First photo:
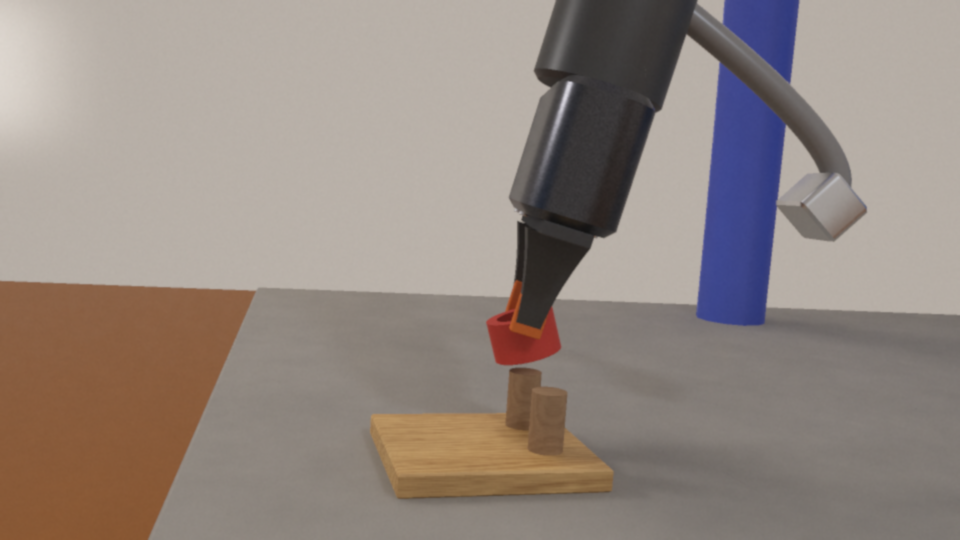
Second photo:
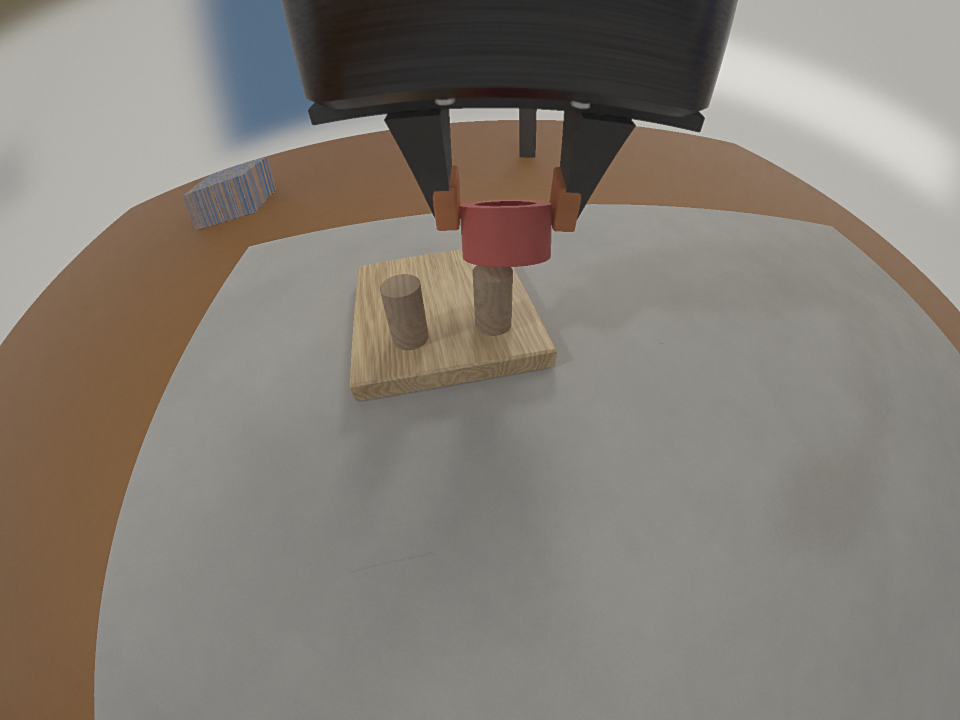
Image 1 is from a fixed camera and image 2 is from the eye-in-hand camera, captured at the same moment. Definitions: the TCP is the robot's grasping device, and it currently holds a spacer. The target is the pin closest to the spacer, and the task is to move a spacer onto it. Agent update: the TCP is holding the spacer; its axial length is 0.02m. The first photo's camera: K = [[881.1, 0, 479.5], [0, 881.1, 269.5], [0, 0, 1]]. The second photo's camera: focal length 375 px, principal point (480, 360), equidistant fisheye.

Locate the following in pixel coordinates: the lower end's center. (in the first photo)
(528, 354)
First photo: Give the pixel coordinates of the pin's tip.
(525, 371)
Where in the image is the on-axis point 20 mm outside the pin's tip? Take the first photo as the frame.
(528, 331)
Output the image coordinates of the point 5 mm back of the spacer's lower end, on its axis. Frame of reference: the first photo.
(526, 344)
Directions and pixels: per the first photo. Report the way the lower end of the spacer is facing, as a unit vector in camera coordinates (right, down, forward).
[0.23, 0.96, 0.15]
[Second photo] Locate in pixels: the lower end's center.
(506, 256)
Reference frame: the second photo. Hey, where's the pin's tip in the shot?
(492, 271)
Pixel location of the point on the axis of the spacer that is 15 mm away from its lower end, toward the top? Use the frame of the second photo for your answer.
(505, 217)
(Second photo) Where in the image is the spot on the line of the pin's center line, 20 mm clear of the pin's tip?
(492, 225)
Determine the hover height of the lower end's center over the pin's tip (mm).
7
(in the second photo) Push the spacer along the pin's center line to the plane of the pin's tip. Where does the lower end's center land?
(506, 272)
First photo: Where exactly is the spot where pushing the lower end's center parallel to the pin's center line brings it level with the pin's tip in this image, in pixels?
(527, 368)
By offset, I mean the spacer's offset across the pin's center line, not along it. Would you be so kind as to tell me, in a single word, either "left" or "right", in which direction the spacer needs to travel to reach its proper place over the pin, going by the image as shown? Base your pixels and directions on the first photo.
left
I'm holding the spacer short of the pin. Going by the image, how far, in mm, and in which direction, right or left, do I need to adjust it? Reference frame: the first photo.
1 mm, left
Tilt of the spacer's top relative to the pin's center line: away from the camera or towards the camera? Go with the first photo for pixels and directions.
Towards
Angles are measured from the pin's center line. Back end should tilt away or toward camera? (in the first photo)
away
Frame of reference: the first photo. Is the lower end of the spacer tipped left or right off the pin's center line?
Right
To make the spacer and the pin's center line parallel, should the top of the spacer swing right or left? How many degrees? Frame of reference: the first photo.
17° right
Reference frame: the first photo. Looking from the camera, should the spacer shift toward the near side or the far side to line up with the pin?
Near side
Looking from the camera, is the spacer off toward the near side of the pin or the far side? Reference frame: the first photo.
Far side
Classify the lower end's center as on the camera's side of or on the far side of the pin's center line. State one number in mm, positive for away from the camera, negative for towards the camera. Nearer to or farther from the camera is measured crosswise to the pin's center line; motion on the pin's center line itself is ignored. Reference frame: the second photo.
-1
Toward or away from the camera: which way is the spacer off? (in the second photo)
Toward the camera
